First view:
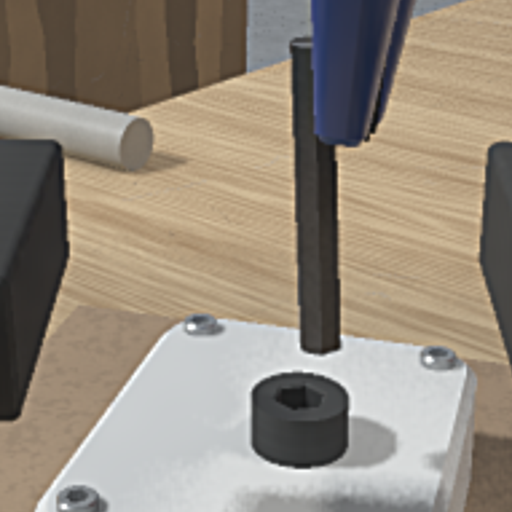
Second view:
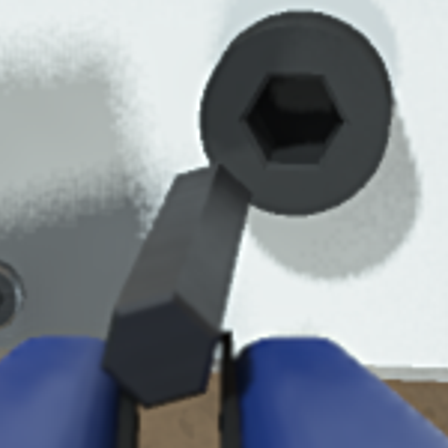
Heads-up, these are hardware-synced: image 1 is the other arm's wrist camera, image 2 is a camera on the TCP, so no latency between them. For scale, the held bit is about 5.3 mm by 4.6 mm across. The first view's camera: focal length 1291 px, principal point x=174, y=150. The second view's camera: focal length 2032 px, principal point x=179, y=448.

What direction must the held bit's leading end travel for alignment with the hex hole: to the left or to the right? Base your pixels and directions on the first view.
Left
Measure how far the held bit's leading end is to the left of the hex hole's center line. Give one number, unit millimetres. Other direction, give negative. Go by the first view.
-2.2
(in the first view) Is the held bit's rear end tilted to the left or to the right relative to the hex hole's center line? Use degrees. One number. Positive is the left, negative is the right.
+2.8
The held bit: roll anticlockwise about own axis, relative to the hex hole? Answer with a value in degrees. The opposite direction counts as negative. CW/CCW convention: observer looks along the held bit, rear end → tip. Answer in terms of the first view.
+17.4
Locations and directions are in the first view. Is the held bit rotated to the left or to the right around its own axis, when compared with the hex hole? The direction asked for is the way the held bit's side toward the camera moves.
Right
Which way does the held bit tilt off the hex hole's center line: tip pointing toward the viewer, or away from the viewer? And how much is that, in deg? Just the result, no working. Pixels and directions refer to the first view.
3.4 degrees toward
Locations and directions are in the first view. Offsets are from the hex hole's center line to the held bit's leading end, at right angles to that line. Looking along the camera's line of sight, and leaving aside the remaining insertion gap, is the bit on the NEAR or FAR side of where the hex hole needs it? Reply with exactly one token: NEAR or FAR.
NEAR
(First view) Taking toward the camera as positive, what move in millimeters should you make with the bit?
-4.8 mm
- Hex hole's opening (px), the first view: x=300, y=395
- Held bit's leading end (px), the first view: x=320, y=347
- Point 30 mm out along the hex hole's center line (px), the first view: x=304, y=160
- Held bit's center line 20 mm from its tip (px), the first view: x=315, y=180
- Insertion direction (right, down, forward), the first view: [0.01, 0.95, 0.33]
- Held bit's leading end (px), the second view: x=209, y=205
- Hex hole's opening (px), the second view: x=294, y=122
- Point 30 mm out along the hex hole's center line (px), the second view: x=252, y=242
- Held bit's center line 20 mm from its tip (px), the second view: x=185, y=275
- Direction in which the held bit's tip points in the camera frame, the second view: [0.07, -0.28, 0.96]
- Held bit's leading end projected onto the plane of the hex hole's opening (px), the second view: x=224, y=171
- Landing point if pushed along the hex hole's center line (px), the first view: x=318, y=417
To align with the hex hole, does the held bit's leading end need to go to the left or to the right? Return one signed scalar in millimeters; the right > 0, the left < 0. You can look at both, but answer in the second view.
+4.3
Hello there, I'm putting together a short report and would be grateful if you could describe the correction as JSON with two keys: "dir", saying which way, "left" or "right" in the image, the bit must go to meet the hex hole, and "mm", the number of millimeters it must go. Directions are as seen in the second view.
{"dir": "right", "mm": 4.3}
